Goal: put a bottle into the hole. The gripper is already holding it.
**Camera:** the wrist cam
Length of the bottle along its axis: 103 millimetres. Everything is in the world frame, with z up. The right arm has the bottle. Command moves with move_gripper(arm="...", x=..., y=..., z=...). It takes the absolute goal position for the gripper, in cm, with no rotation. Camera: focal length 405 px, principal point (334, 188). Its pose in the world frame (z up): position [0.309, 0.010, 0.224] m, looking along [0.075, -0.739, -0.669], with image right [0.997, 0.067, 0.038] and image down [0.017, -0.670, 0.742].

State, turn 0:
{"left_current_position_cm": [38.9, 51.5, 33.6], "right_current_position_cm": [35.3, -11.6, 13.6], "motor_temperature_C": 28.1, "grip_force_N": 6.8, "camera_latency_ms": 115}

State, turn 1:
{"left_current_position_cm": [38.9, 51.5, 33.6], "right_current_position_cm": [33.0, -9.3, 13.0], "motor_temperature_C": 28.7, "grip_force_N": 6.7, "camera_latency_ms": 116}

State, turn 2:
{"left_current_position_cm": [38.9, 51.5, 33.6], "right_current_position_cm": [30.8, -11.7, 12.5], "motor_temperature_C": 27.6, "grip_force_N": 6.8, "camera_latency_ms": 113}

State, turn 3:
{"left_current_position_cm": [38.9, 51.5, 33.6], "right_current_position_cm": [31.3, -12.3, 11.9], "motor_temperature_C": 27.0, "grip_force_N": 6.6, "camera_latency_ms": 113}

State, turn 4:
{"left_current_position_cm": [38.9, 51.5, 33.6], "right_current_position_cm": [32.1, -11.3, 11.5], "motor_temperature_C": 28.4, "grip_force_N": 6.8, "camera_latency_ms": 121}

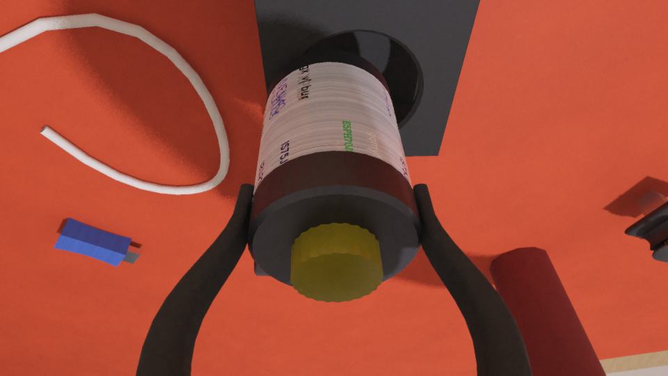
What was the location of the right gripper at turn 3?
[31.3, -12.3, 11.9]

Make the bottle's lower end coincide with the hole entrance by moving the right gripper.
move_gripper(arm="right", x=33.5, y=-10.8, z=11.2)

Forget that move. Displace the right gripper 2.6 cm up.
move_gripper(arm="right", x=32.1, y=-11.3, z=14.1)
